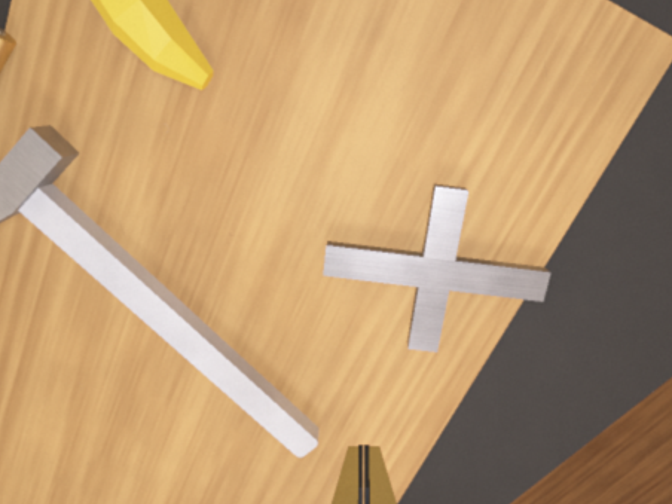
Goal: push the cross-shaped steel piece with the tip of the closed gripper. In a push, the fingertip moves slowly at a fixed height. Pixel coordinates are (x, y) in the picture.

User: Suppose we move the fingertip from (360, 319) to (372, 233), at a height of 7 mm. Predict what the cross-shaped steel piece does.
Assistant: It slides, and turns clockwise by about 25° (seen from above).
